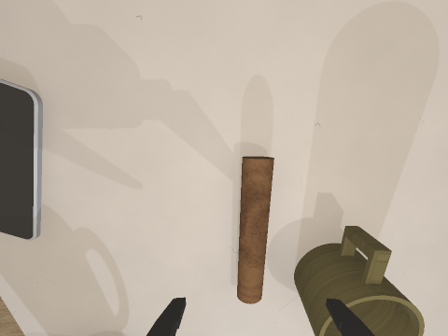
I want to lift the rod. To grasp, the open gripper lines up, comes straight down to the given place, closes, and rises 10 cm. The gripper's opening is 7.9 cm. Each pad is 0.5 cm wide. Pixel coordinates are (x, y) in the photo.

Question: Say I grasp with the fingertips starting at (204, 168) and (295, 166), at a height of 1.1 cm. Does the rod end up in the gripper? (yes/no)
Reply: yes
